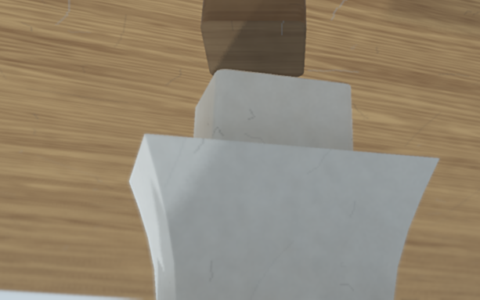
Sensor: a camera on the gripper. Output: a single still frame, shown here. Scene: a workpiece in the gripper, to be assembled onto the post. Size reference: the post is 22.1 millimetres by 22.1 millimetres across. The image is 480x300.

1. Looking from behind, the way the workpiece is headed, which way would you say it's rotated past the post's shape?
Clockwise.
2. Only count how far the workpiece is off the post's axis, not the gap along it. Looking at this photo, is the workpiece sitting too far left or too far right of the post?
It's sitting too far right.
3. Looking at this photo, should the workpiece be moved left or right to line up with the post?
It should be moved left.
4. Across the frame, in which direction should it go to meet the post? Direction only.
left
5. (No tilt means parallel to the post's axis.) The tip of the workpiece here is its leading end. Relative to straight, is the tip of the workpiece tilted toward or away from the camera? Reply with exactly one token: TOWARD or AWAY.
TOWARD
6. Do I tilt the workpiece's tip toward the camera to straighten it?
No.
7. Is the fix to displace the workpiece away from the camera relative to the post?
Yes
